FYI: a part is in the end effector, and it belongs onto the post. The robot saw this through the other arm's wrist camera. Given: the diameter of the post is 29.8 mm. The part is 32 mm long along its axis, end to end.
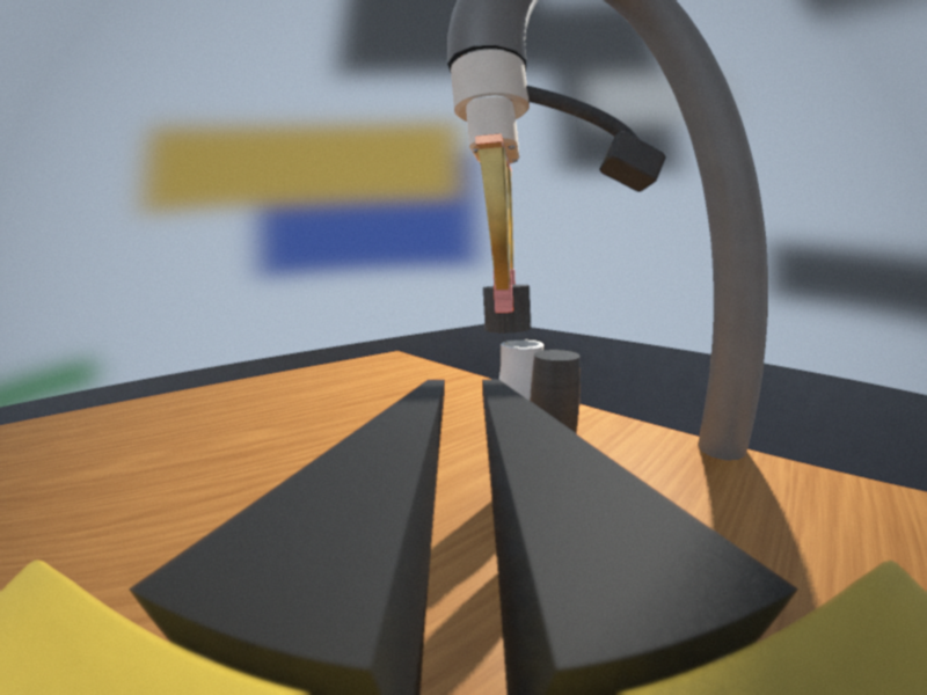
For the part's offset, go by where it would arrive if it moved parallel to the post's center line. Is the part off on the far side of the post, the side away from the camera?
Yes
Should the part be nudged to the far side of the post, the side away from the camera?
No
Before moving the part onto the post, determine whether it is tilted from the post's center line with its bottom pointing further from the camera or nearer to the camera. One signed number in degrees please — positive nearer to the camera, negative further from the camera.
-1
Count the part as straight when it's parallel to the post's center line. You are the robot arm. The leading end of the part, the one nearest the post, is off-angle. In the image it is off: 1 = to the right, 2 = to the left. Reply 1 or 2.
1
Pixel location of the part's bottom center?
(508, 329)
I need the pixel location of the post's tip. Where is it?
(522, 343)
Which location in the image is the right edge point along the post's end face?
(542, 343)
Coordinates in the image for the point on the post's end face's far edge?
(521, 340)
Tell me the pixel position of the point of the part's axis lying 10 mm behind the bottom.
(507, 315)
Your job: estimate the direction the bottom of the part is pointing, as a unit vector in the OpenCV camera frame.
[0.07, 0.97, 0.21]
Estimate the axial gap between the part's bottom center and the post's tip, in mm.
8
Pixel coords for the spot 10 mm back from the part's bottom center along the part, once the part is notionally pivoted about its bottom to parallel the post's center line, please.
(508, 315)
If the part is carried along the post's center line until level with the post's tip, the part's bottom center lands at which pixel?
(508, 339)
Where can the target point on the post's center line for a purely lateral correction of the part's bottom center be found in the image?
(522, 332)
